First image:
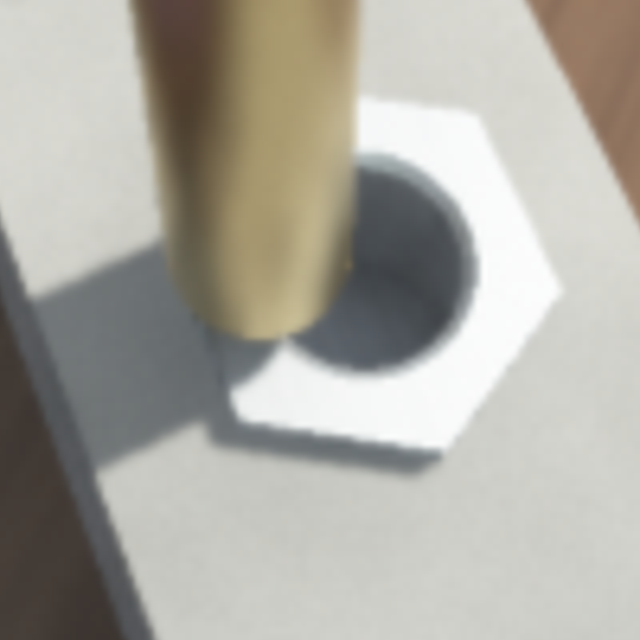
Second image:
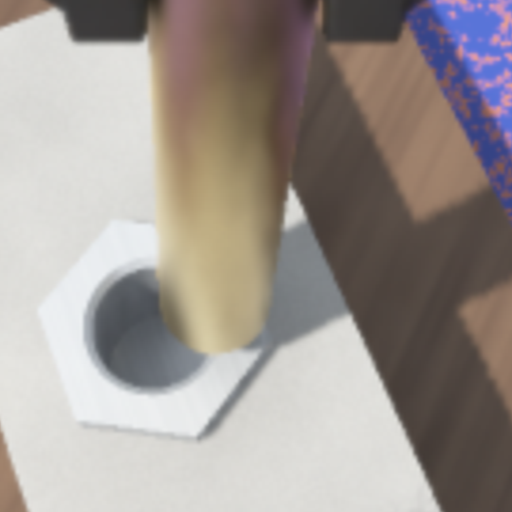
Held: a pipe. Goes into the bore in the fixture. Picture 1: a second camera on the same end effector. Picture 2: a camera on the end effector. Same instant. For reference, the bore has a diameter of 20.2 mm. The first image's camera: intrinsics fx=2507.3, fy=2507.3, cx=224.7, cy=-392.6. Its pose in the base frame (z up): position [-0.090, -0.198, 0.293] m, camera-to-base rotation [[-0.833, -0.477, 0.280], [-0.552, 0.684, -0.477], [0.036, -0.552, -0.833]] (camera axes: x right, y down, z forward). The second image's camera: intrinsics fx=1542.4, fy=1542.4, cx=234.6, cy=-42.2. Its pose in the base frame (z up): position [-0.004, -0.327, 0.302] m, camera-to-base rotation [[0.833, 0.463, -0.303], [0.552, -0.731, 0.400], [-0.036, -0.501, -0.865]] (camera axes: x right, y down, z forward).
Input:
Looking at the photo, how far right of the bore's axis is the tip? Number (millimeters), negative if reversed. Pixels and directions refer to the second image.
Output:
10.4

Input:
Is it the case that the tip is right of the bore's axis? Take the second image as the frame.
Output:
Yes
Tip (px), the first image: (258, 245)
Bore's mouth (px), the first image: (361, 261)
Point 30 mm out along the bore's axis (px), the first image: (389, 145)
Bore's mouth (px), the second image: (153, 324)
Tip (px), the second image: (215, 298)
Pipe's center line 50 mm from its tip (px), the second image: (222, 177)
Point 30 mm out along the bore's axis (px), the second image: (136, 262)
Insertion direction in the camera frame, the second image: [0.04, 0.50, 0.86]
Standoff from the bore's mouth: 8.3 mm
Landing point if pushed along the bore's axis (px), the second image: (217, 314)
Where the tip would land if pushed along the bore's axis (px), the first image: (254, 275)

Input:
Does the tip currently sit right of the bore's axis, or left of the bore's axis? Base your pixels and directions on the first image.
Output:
Left
